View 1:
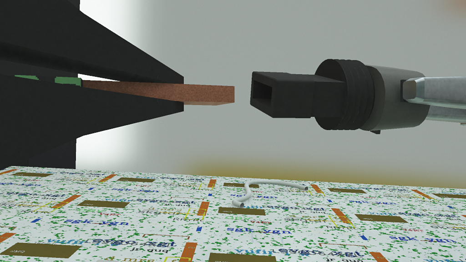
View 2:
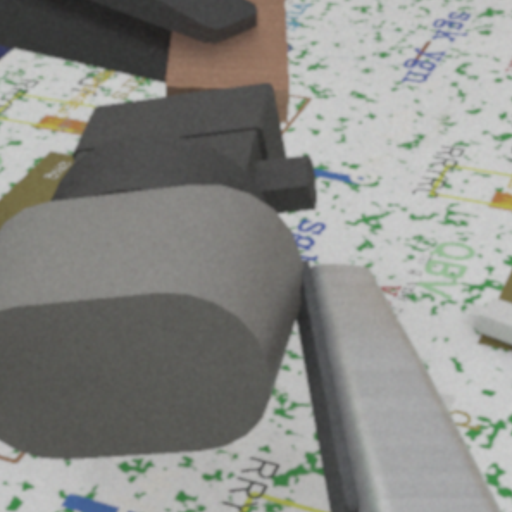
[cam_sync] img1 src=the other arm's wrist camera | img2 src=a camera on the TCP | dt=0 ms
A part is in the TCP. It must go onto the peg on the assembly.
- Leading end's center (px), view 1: [261, 93]
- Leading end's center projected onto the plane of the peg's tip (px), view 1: [229, 92]
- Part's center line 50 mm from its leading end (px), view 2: [118, 355]
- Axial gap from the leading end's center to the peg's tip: 11.5 mm
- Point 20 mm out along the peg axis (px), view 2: [224, 174]
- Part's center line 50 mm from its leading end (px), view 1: [390, 96]
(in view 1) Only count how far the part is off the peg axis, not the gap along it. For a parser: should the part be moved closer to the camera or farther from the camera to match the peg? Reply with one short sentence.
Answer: It should be moved farther from the camera.
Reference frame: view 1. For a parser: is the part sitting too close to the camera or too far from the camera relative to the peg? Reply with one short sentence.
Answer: It is too close to the camera.
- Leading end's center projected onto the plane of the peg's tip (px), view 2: [193, 97]
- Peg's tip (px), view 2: [226, 105]
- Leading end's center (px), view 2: [190, 135]
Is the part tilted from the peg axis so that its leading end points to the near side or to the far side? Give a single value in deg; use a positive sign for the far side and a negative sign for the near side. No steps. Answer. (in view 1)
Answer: 6
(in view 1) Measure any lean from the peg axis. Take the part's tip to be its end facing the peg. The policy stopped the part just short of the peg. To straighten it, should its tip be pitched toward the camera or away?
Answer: Its tip should be pitched toward the camera.
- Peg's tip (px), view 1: [224, 96]
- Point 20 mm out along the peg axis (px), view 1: [277, 98]
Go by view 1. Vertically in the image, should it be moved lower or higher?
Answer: Lower
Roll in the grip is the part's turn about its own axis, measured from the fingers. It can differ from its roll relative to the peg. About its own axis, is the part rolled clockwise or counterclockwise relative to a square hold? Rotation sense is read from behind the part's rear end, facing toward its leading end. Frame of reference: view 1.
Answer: Counterclockwise
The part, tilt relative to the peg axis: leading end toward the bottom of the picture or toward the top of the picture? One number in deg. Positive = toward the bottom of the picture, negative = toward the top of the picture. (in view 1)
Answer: 1
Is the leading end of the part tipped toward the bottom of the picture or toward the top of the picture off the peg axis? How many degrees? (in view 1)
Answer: Down, 1°
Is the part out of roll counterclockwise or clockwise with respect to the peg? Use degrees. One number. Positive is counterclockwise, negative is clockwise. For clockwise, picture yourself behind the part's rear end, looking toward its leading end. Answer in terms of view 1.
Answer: 13
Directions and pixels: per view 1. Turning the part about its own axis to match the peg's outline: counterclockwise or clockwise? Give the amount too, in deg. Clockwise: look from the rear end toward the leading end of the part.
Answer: Clockwise, 13°
